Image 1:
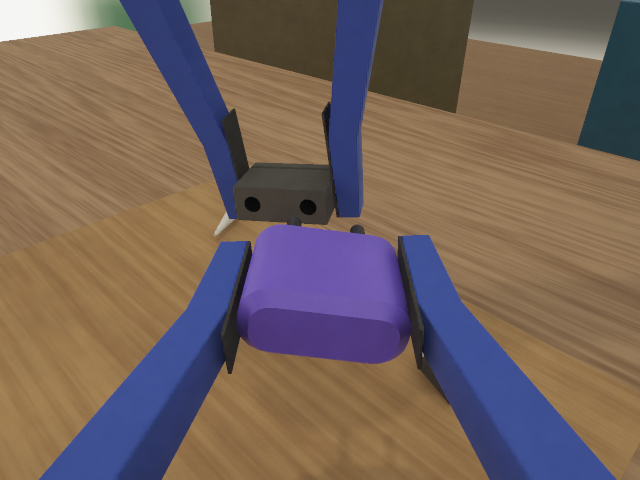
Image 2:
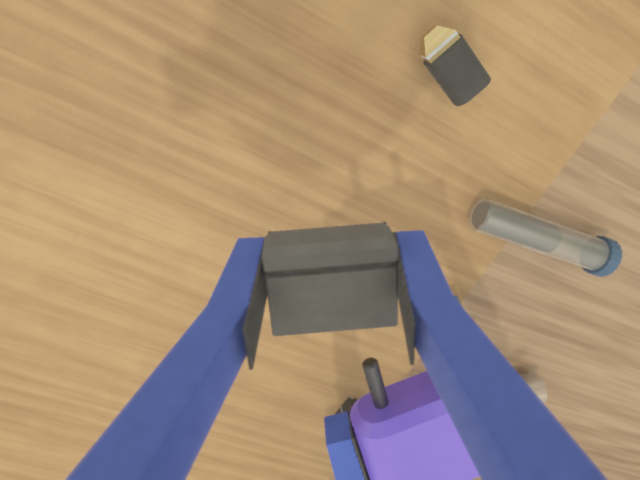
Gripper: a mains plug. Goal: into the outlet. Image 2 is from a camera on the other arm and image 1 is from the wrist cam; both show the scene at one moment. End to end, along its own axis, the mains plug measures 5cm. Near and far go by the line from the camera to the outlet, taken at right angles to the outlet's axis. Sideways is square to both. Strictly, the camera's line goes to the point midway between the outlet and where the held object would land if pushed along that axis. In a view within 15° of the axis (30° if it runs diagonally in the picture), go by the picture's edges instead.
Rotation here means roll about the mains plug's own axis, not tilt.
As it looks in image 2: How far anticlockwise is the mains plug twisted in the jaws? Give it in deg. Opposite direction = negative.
10
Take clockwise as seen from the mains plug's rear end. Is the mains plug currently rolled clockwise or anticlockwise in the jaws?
clockwise
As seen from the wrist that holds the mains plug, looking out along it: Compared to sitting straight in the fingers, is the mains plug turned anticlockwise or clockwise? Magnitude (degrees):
10° clockwise
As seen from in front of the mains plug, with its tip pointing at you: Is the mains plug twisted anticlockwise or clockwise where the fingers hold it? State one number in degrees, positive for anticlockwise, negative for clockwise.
10
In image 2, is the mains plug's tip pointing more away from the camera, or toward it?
toward
